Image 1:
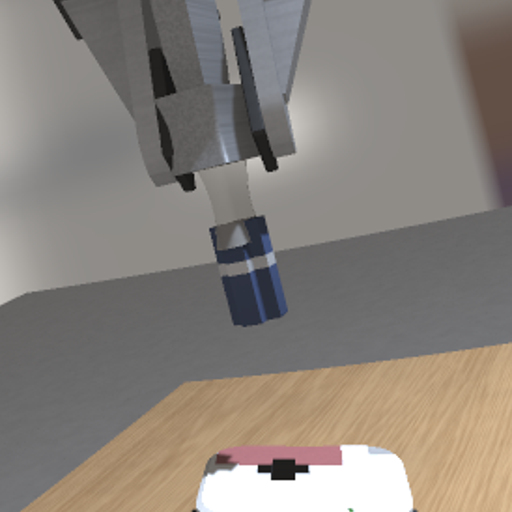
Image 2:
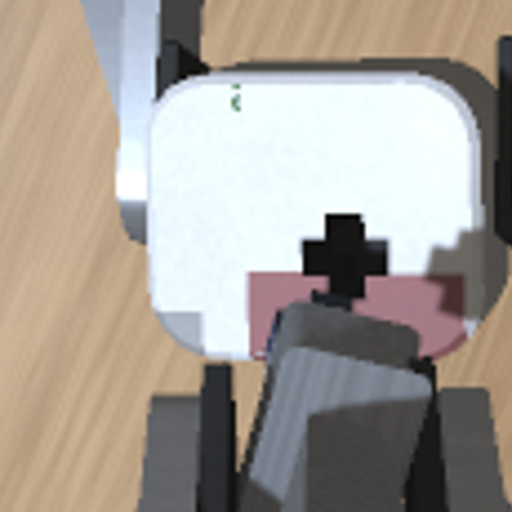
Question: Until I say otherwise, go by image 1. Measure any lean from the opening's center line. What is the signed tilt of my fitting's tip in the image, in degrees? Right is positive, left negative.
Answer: 14°
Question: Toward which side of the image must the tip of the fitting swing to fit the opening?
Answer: Left
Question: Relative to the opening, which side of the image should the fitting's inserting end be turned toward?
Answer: Left
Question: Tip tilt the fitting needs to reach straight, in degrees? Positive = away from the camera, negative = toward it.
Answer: +5°
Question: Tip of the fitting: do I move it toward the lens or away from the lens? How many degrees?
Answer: Away from the lens, 5°
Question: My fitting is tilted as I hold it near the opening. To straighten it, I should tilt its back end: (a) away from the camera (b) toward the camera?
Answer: b
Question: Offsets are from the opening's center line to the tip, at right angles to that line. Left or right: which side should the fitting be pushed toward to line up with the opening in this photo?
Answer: right
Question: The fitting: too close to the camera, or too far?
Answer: Too far
